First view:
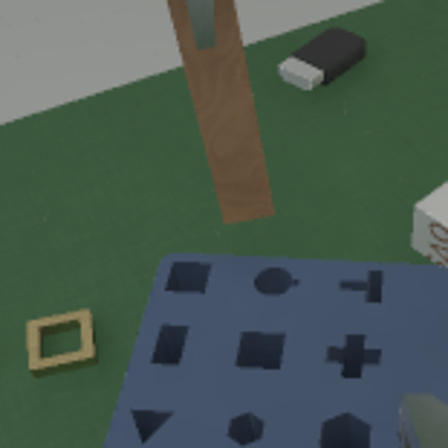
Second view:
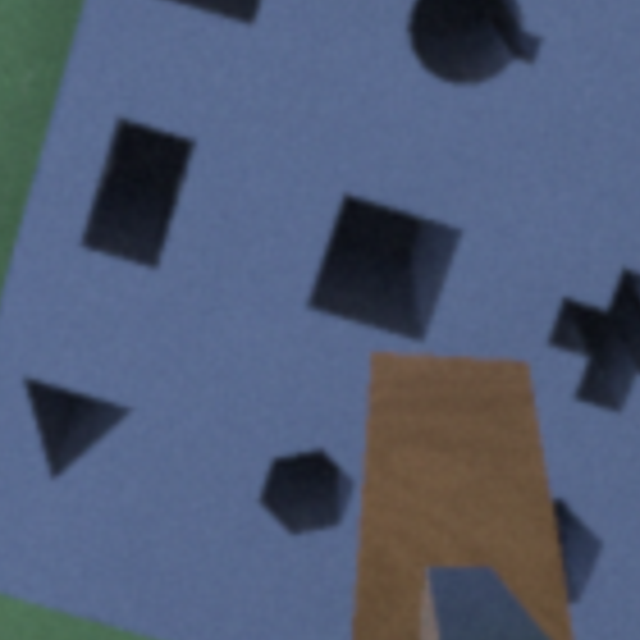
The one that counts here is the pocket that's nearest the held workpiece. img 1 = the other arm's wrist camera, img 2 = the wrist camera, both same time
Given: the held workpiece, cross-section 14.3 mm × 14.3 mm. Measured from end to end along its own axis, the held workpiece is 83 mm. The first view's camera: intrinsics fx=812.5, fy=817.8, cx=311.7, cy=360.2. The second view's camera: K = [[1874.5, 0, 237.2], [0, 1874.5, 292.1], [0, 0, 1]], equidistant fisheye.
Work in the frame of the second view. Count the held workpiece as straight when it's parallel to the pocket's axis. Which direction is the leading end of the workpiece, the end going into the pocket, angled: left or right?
right

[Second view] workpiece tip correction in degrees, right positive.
-3

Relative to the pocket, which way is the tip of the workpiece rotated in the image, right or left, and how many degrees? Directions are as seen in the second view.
Right, 3 degrees

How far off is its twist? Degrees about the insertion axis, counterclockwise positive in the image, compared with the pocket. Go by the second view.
+15

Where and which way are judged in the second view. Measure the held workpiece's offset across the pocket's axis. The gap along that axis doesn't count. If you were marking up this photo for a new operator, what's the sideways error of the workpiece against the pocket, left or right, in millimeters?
Right, 3.5 mm

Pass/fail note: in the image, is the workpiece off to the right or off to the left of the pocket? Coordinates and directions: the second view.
Off to the right

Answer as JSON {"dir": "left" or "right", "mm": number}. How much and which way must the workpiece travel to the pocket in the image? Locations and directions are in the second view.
{"dir": "left", "mm": 3.5}

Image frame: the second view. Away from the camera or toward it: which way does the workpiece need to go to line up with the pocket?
away

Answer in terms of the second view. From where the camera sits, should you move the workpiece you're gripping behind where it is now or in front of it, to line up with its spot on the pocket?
Behind
